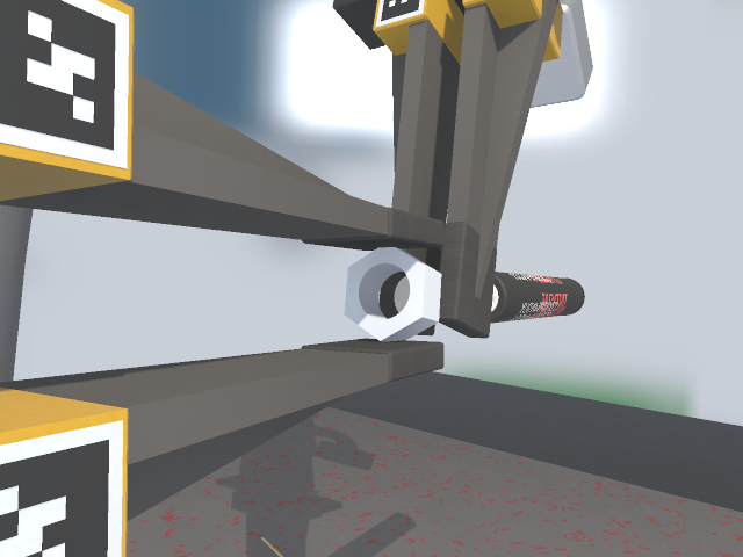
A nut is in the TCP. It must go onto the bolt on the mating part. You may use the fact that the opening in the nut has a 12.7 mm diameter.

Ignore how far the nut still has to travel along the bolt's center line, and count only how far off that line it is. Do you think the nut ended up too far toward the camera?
No
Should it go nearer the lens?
Yes
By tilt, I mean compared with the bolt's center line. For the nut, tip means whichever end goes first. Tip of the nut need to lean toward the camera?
Yes
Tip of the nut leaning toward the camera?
No
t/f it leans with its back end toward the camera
true
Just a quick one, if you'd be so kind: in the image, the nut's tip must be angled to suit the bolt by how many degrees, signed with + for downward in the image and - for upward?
-8°
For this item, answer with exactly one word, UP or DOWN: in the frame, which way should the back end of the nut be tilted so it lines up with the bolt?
DOWN
